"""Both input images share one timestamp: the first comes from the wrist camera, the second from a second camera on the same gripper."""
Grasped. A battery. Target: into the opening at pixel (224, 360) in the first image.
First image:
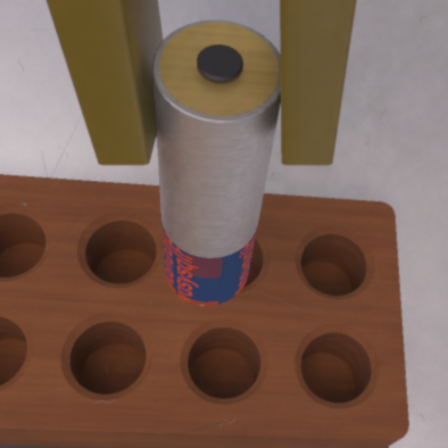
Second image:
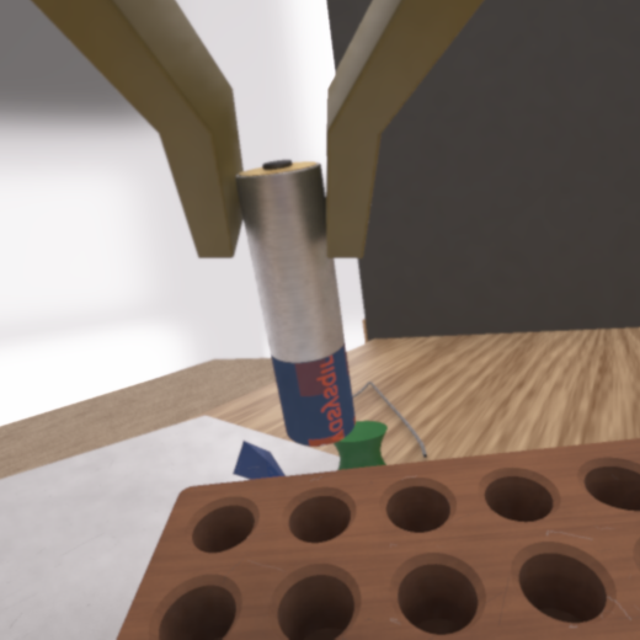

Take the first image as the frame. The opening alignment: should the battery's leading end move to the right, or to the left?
right
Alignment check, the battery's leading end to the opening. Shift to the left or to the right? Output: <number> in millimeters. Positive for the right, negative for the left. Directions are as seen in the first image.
+7.0
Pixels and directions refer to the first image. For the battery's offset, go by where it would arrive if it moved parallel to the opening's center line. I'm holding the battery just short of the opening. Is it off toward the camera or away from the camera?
It's off away from the camera.
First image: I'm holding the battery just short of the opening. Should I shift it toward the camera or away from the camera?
I should shift it toward the camera.
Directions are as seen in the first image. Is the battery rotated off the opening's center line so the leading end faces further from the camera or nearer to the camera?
nearer
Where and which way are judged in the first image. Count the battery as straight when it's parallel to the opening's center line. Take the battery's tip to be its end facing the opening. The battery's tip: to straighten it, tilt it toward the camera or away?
Away, by 2.3°.
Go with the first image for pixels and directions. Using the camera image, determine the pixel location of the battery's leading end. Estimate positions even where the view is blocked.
(207, 267)
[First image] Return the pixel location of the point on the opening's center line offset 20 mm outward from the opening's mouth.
(229, 337)
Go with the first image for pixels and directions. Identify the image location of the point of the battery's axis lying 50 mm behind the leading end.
(215, 131)
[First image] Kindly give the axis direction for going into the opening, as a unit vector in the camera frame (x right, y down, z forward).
[-0.13, 0.43, 0.89]
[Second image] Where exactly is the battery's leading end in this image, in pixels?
(320, 424)
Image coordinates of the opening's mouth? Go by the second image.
(318, 513)
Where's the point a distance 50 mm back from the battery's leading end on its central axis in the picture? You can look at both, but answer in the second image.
(289, 237)
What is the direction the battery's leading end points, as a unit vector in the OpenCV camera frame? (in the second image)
[0.13, 0.92, 0.38]
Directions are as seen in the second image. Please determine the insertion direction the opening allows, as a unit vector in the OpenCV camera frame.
[0.13, 0.93, 0.34]
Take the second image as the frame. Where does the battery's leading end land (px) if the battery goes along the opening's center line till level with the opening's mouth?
(339, 536)
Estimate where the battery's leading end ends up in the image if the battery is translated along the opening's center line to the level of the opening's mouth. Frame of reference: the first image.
(202, 322)
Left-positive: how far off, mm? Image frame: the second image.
-4.8 mm
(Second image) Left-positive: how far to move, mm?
4.8 mm
